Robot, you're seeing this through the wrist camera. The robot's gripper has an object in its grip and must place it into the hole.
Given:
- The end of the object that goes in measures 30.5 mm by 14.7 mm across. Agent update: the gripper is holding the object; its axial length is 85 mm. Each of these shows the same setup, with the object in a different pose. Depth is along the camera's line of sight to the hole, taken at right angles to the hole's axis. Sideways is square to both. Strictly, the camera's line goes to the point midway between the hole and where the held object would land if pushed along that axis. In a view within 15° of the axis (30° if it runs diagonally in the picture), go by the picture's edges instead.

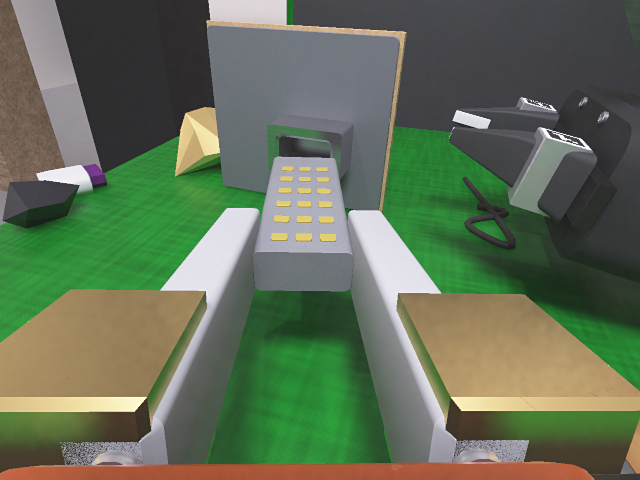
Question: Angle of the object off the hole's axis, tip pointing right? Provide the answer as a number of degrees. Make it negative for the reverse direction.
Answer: -21
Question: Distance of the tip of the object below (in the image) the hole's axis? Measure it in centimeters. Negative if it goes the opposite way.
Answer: -0.2
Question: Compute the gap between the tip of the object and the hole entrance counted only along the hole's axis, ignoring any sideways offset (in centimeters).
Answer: 3.0 cm

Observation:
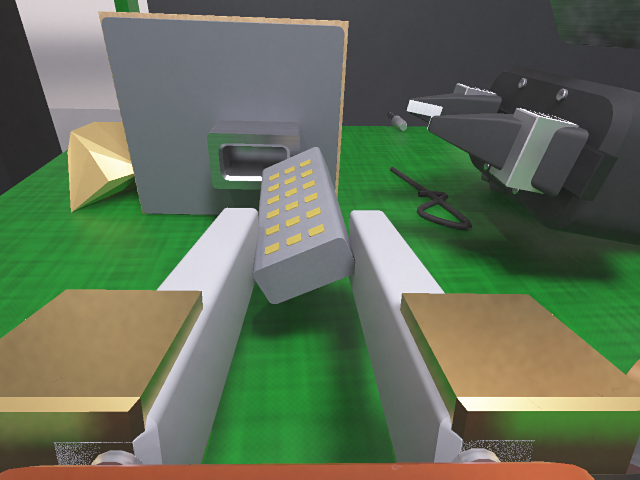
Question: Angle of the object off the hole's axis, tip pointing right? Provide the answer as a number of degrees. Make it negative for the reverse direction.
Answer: -4
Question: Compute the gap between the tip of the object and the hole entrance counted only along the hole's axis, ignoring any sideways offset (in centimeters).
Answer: 0.3 cm

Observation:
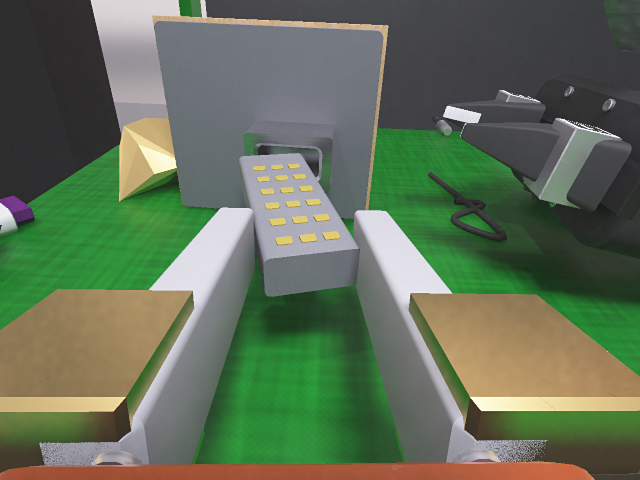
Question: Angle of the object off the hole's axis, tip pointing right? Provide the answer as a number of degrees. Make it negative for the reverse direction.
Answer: -19
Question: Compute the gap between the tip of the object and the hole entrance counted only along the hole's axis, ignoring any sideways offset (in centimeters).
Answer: 1.0 cm

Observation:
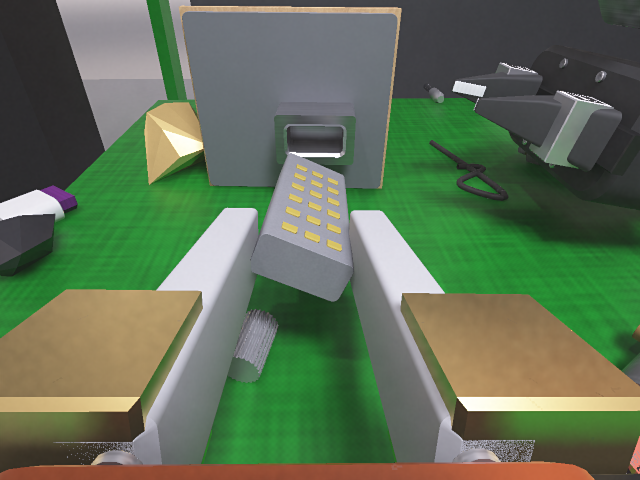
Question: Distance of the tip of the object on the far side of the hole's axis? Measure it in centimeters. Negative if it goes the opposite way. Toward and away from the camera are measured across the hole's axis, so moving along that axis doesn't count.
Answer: 0.6
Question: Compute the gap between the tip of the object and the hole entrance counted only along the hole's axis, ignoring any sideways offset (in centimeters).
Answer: 3.3 cm

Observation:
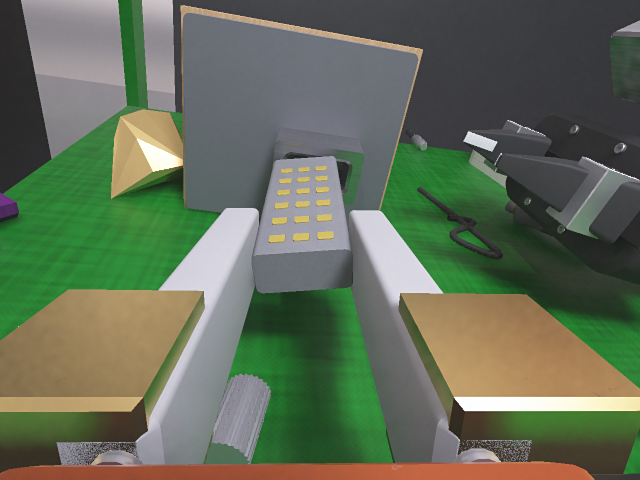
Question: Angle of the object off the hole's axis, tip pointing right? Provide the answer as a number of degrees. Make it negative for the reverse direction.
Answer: 0
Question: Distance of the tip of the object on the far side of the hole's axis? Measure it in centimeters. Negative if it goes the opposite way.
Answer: -0.2
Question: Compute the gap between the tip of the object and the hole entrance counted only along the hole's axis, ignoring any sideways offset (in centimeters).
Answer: 0.2 cm

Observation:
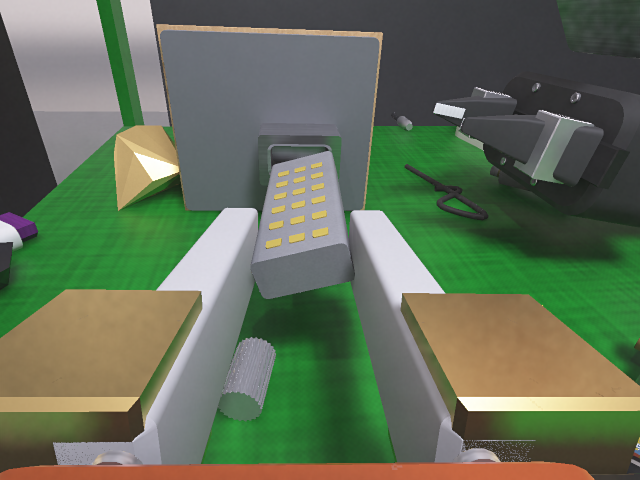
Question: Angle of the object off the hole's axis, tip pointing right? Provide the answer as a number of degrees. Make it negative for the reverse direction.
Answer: 2
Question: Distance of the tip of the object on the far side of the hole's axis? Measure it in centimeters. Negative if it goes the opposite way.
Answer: -0.2
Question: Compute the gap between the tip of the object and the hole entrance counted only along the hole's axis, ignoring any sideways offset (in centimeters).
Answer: 2.1 cm
